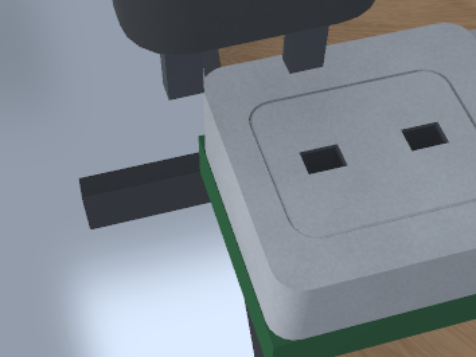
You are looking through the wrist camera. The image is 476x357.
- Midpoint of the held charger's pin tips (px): [243, 77]
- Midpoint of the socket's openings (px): [374, 147]
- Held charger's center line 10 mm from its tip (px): [245, 30]
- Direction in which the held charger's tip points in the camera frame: [-0.01, 0.47, 0.88]
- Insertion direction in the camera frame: [-0.01, 0.47, 0.88]
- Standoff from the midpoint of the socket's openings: 19.5 mm
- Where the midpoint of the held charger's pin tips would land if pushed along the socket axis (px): [241, 152]
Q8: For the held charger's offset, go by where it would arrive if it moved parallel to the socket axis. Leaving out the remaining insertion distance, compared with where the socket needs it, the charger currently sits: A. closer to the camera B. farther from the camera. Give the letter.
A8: A
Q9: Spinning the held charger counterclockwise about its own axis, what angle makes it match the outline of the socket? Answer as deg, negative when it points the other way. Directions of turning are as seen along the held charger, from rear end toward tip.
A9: -1
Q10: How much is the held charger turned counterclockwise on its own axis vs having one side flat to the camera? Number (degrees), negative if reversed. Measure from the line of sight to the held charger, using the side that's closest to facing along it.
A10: 19
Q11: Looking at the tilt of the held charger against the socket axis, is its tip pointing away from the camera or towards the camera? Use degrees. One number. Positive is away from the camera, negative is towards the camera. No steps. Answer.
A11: 0
